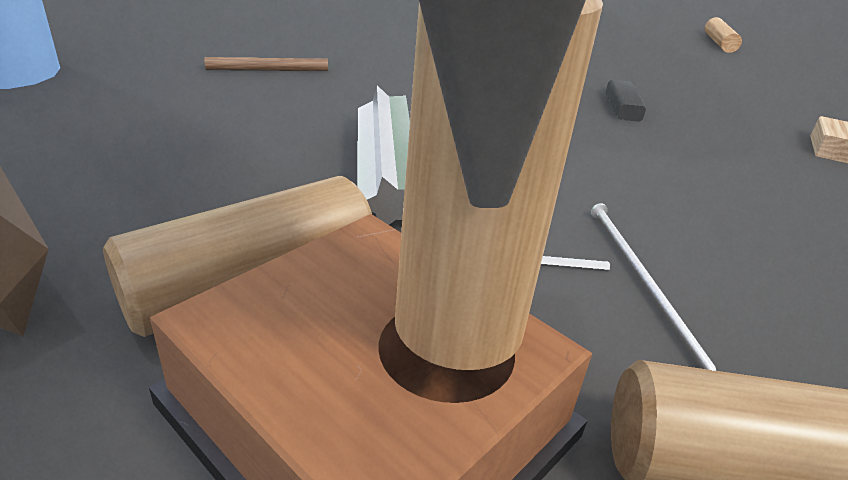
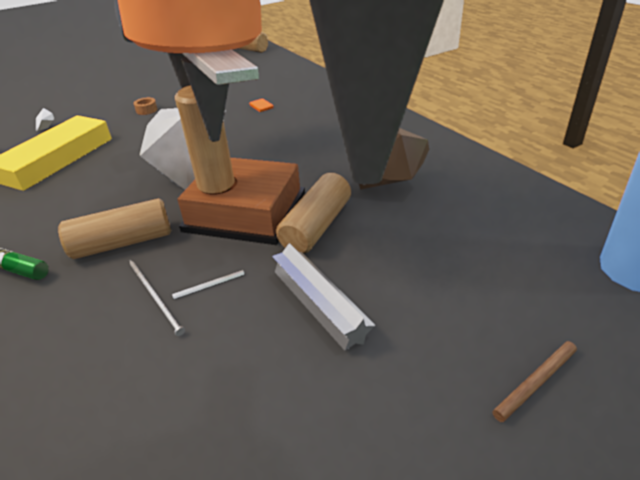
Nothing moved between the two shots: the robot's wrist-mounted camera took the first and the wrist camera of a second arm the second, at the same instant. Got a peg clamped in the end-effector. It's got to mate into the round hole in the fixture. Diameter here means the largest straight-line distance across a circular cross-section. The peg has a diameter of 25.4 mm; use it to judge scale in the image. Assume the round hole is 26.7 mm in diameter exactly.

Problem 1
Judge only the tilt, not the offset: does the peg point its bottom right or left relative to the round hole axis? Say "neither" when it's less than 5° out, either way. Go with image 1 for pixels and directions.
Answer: neither
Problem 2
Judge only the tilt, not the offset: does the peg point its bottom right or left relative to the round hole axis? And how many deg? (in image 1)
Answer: Left, 0.3°
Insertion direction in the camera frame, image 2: [0.05, 0.78, 0.62]
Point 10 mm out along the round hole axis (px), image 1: (452,310)
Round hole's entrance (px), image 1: (446,348)
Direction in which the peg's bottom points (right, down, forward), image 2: [0.05, 0.77, 0.63]
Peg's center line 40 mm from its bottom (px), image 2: (204,131)
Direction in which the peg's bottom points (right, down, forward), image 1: [-0.08, 0.82, 0.56]
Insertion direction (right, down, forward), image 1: [-0.08, 0.81, 0.58]
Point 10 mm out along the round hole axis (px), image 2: (215,171)
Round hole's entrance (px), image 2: (218,183)
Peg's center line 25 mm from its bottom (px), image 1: (474,224)
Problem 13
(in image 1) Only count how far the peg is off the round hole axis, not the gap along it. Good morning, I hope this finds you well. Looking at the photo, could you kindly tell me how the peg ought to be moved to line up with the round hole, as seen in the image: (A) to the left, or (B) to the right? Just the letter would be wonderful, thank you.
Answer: A
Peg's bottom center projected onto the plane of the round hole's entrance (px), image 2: (216,187)
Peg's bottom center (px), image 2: (216,184)
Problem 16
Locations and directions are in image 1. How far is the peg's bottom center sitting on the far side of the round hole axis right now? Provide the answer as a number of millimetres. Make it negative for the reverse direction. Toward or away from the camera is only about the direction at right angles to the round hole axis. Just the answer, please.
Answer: 3.8
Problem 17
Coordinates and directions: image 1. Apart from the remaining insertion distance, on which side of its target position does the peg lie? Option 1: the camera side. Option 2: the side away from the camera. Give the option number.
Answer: 2
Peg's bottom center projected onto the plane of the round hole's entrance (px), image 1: (457,336)
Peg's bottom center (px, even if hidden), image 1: (458,329)
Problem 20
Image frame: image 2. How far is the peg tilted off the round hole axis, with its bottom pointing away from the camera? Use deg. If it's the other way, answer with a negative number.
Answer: 1.1
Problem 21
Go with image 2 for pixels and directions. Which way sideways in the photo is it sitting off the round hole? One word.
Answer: left
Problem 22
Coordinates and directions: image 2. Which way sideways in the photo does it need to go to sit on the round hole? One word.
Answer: right
